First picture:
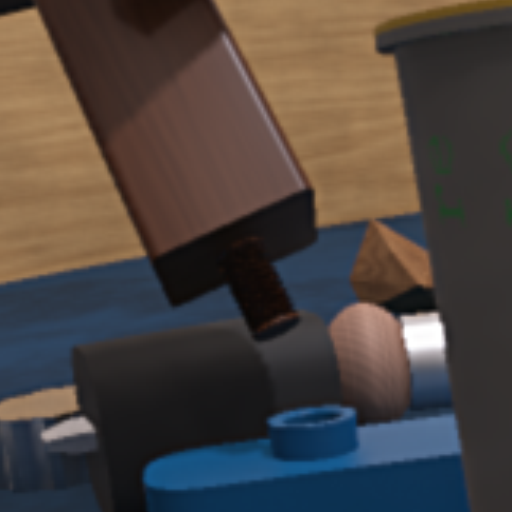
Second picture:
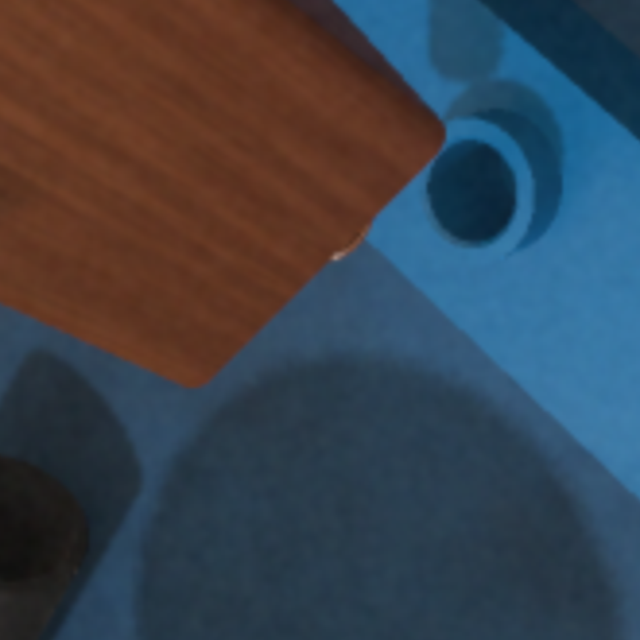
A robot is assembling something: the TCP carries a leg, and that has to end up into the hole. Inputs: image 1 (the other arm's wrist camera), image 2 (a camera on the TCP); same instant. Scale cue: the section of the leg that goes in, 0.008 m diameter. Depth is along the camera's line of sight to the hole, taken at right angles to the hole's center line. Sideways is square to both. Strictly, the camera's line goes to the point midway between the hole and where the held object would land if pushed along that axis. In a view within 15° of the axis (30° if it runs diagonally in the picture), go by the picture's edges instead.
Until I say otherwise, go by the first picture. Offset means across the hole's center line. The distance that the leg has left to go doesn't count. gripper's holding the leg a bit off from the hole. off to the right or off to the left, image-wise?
to the left

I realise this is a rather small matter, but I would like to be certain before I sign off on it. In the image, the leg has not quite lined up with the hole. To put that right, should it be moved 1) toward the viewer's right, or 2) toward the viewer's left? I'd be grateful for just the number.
1

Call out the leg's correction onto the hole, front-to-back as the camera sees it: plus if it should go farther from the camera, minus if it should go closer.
+2.5 mm

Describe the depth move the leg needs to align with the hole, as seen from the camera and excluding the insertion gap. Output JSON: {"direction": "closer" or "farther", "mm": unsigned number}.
{"direction": "farther", "mm": 2.5}

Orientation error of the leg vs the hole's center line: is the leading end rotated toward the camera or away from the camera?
Toward

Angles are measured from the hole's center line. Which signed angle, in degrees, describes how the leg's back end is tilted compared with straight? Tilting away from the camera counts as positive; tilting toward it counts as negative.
+24°

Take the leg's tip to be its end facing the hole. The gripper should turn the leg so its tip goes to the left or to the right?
So the tip goes to the left.

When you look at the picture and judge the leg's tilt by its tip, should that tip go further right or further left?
The tip should go further left.
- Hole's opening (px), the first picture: (311, 416)
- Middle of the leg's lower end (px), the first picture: (277, 330)
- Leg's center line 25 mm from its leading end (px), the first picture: (209, 189)
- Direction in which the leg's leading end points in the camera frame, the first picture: [0.44, 0.90, -0.07]
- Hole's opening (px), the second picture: (468, 191)
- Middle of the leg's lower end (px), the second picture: (335, 217)
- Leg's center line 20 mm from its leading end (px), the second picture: (198, 128)
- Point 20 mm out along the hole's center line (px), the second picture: (338, 239)
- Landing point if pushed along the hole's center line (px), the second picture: (427, 185)
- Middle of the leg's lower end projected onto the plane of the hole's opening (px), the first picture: (288, 422)

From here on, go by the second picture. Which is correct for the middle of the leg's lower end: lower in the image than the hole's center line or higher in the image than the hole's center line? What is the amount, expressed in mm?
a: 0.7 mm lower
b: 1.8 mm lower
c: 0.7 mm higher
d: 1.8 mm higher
d
